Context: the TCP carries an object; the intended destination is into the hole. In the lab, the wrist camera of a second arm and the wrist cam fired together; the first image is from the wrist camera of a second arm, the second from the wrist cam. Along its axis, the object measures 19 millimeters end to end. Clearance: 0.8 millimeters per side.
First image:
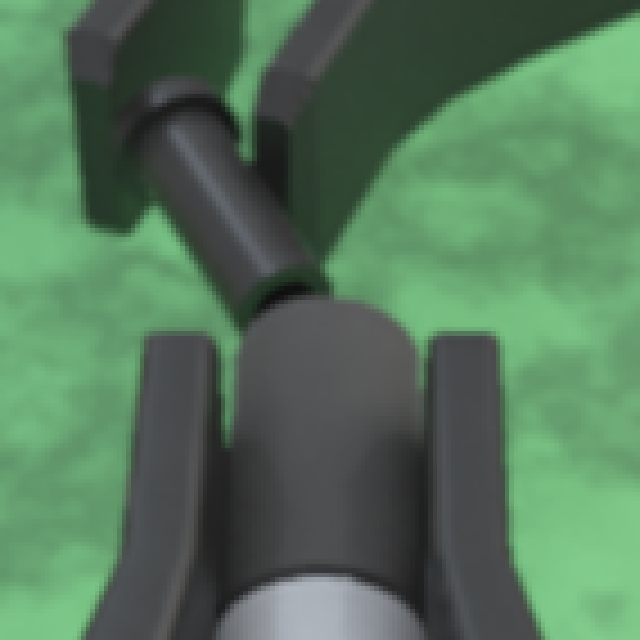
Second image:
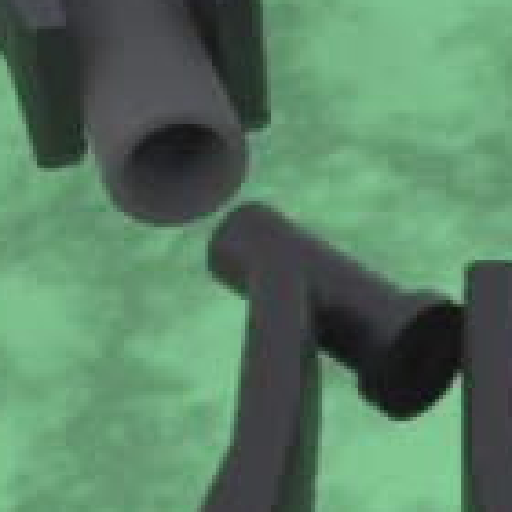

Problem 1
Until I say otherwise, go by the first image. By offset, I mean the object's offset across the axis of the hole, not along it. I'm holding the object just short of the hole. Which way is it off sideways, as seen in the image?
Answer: Left.

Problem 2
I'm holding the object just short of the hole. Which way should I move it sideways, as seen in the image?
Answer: Right.

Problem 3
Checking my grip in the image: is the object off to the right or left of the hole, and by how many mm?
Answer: Left, 3 mm

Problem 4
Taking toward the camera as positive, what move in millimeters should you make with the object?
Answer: 2 mm

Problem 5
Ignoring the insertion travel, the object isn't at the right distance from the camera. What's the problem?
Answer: It's too far from the camera.

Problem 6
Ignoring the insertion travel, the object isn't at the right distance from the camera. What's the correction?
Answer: Bring it closer to the camera.

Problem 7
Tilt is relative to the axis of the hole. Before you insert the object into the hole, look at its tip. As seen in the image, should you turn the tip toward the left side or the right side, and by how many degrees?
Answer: The left side, 26 degrees

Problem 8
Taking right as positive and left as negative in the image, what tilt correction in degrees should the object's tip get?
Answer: -26°
